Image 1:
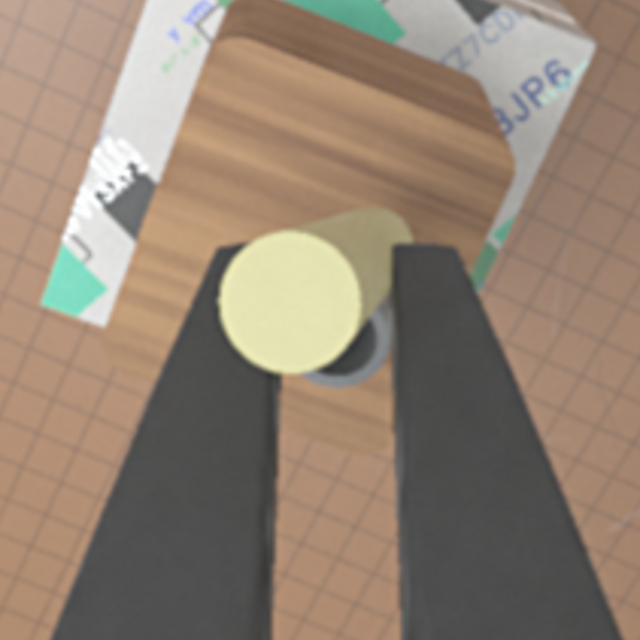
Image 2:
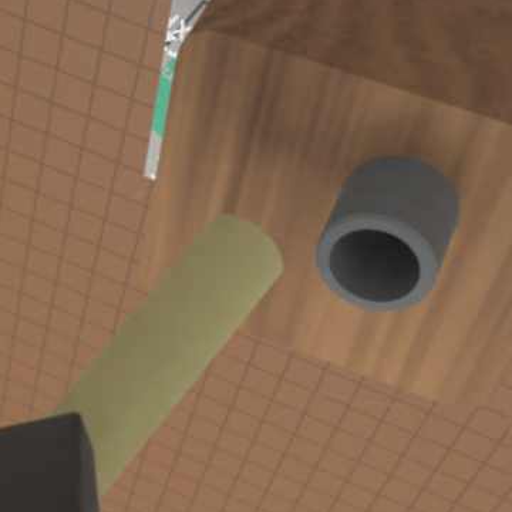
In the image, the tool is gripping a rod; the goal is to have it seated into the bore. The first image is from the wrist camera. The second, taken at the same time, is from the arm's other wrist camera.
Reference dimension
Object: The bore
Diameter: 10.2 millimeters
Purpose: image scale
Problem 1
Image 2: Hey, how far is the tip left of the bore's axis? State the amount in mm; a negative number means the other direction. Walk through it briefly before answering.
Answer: Tip at (245, 248), bore at (374, 266)
Gap along the axis ≈ 2.9 mm
Pushed straight in, it lands at (253, 232)
Its miss has a component of 124.0 px left
Scale that way ≈ 8.99 px/mm
Offset = 124.0 / 8.99 = 13.8 mm
=> +13.8

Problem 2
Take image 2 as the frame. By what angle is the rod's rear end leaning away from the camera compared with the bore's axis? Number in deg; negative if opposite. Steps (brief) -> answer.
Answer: Tip at (245, 248)
20 mm back along its center line: (142, 373)
If it were straight, that would be at (183, 368)
The difference has a component of 28.3 px away from the camera
At about 6.29 px/mm, that's 28.3 / 6.29 = 4.5 mm
Its rear end leans asin(4.5 / 20) = 13° that way, so its tip points toward the camera
=> +13

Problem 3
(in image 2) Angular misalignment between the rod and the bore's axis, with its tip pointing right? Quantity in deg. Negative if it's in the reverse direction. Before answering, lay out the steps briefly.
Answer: Tip at (245, 248)
20 mm back along its center line: (142, 373)
If it were straight, that would be at (183, 368)
The difference has a component of 38.5 px left
At about 9.51 px/mm, that's 38.5 / 9.51 = 4.0 mm
Its rear end leans asin(4.0 / 20) = 12° that way, so its tip points right
=> +12
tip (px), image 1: (372, 247)
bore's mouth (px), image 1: (337, 340)
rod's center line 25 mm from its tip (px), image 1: (352, 261)
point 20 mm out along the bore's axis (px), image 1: (337, 411)
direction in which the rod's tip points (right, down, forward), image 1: [0.11, -0.07, 0.99]
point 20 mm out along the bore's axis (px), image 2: (322, 390)
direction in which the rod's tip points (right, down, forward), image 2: [0.60, -0.73, 0.33]
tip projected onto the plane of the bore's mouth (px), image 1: (371, 239)

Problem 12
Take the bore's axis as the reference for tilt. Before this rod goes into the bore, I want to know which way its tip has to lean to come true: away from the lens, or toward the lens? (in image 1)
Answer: Toward the lens

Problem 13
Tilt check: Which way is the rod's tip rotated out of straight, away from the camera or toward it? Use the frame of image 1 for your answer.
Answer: The tip is rotated 17° away from the camera.
